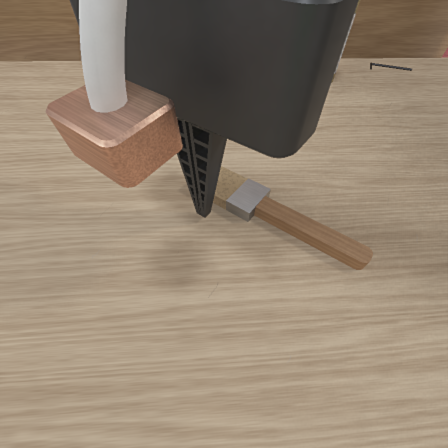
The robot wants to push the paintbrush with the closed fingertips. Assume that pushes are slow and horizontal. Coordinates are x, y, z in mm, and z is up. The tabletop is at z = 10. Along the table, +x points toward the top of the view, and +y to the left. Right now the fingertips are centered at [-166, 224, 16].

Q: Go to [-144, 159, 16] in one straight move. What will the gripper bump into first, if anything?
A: The paintbrush
